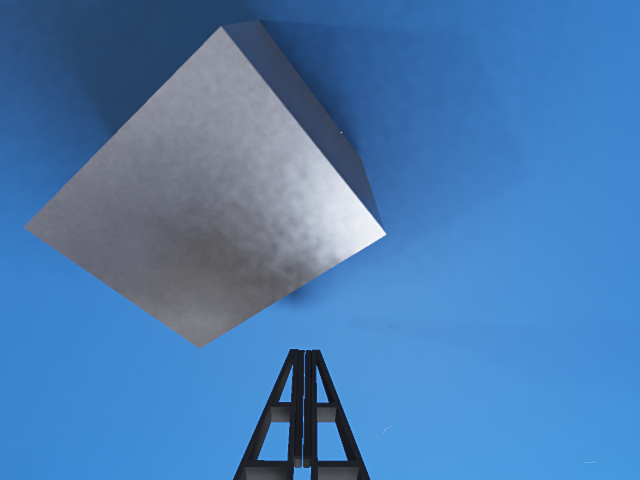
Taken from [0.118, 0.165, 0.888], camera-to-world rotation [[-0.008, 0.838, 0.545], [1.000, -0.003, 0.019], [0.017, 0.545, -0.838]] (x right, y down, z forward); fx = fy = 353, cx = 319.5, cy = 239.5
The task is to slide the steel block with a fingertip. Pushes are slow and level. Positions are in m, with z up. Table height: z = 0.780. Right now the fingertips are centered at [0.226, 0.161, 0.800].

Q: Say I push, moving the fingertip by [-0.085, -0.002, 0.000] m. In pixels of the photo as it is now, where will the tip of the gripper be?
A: [291, 123]

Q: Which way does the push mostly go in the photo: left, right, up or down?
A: up

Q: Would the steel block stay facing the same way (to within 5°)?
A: No
